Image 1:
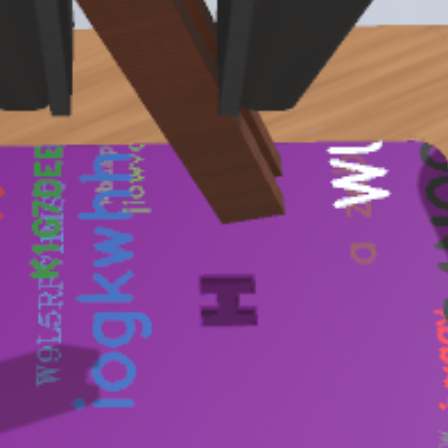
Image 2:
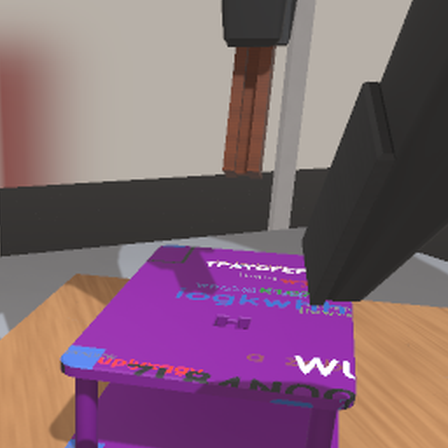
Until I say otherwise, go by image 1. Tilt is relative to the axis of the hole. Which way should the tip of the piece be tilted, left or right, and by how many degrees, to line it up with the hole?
Left, 19 degrees

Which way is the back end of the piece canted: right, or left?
It's canted left.

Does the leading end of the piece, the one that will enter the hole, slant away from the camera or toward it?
away

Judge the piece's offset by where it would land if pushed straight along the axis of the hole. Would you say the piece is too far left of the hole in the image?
No

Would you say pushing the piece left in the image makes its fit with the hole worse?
No
